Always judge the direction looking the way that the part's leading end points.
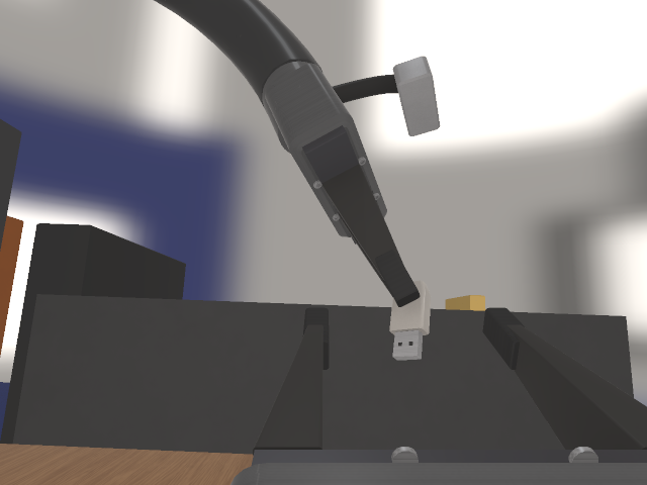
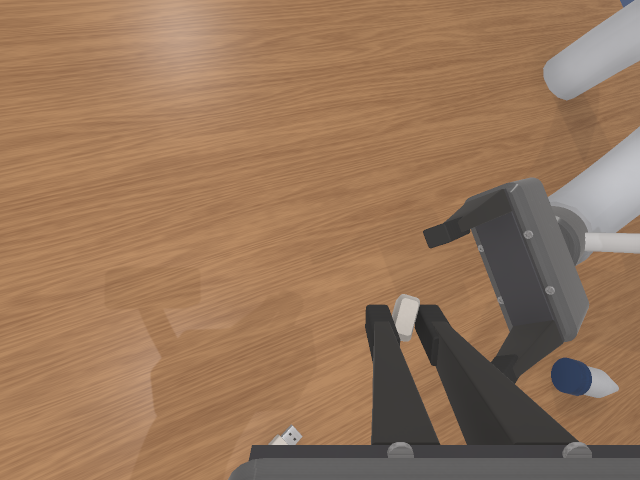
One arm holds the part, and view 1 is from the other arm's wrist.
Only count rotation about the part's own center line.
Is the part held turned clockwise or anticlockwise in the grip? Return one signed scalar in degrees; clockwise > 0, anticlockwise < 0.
+17
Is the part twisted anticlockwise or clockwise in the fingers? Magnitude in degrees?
Clockwise, 17°
